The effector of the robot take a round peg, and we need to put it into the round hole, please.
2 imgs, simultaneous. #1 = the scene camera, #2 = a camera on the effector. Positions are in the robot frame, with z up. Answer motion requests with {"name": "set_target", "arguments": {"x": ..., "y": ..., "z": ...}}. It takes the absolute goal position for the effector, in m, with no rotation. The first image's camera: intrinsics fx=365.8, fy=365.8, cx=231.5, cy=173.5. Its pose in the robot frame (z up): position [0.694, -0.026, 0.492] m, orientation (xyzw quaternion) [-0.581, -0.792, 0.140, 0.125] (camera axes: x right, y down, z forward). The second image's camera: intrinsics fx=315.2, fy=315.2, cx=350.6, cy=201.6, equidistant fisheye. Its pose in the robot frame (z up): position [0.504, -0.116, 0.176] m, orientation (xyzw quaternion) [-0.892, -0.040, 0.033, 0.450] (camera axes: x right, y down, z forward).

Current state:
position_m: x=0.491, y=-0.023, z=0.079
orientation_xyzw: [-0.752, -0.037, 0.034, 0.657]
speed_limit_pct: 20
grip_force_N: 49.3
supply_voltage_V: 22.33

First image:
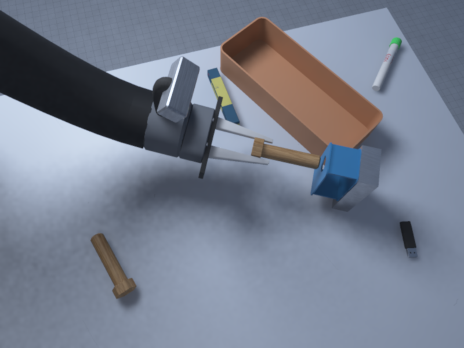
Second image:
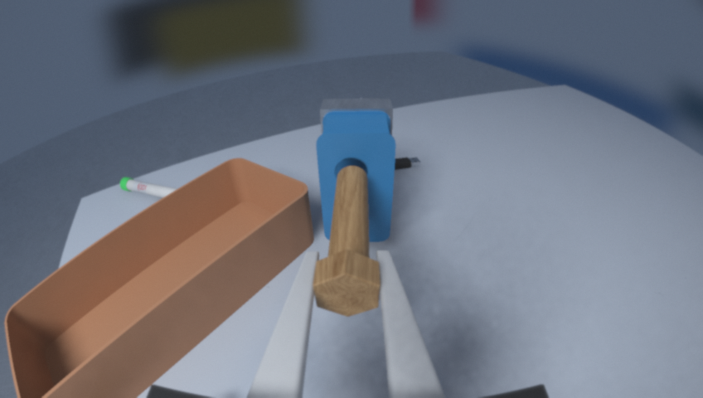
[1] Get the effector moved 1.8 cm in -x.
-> {"name": "set_target", "arguments": {"x": 0.473, "y": -0.023, "z": 0.079}}
